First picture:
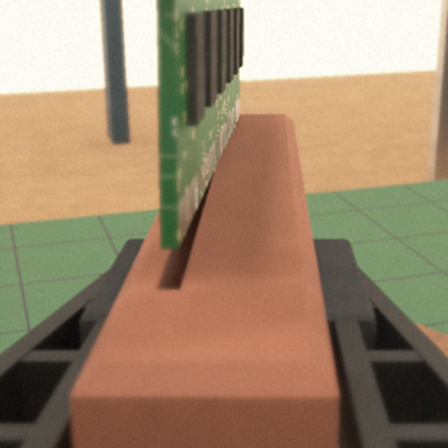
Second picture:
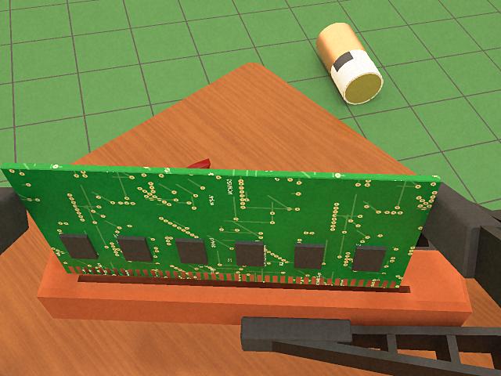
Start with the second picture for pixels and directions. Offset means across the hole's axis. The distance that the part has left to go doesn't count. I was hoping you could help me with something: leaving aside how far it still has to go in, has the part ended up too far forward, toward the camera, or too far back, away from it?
back

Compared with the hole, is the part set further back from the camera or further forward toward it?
Further back

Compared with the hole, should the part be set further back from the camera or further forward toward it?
Further forward

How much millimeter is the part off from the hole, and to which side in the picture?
3.3 mm to the left

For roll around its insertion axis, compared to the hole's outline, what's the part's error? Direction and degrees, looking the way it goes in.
Clockwise 1.5°

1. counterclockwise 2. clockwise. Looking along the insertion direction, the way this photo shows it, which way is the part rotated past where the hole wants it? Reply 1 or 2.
2

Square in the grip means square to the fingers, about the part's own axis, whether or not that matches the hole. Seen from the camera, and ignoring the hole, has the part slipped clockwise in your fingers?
Yes
